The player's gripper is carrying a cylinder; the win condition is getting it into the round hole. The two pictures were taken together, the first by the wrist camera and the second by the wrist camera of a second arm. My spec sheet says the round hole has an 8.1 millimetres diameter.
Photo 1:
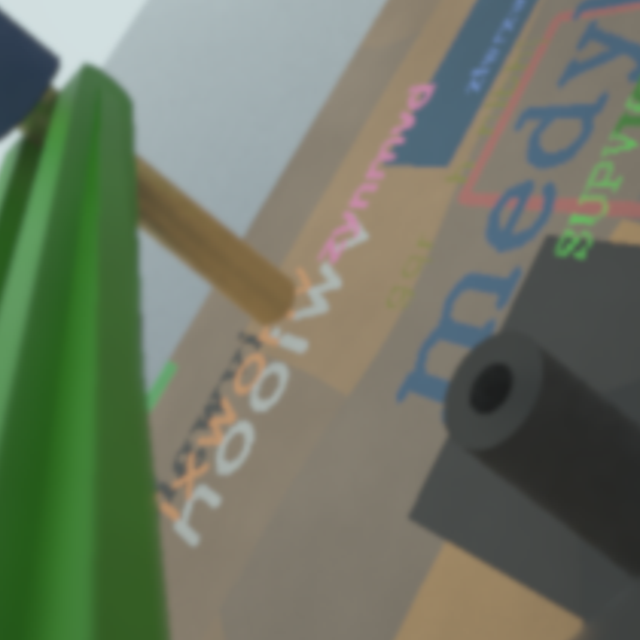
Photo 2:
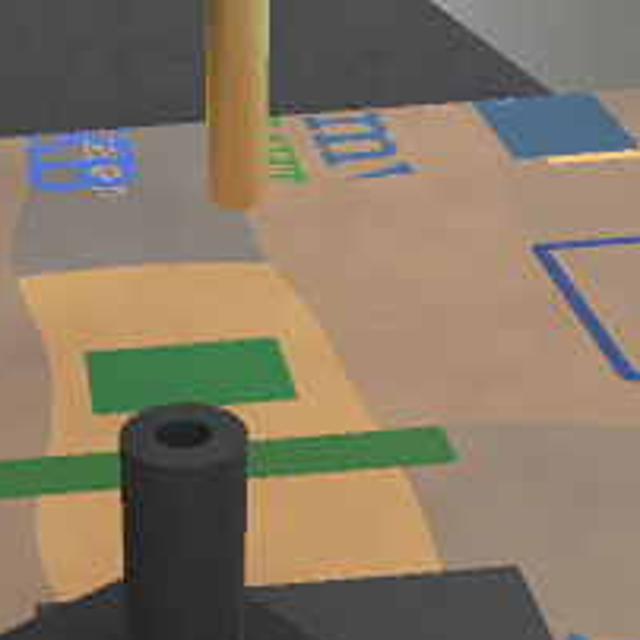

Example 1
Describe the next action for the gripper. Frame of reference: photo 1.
Shift the cylinder 9 mm up in the image and 7 mm toward the camera. Then push it straight in.
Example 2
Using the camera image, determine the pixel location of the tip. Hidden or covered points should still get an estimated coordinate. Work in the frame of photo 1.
(281, 307)
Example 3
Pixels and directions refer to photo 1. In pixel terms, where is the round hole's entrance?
(490, 388)
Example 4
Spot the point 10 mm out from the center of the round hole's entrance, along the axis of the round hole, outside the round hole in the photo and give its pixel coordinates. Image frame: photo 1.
(439, 348)
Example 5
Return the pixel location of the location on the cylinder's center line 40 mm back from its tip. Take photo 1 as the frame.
(67, 133)
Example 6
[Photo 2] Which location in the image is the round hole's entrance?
(183, 434)
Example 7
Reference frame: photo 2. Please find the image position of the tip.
(237, 202)
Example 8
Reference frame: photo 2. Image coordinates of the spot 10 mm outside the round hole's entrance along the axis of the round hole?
(182, 368)
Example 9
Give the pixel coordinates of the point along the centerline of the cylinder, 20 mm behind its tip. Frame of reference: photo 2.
(236, 45)
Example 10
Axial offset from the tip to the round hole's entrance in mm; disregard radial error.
30 mm
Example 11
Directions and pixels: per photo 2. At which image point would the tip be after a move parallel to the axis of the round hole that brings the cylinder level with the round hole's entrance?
(234, 404)
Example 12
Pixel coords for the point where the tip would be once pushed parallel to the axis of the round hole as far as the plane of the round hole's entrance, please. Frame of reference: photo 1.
(432, 421)
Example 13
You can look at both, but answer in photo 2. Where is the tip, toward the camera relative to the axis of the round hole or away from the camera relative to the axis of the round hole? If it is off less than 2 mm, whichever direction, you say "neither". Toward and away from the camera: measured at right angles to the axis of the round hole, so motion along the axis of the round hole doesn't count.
away
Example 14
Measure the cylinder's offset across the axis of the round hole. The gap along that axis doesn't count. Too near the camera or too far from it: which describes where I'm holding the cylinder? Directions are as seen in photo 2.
Too far from it.
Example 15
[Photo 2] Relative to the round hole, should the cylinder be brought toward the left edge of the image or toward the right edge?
It should be brought toward the left edge.
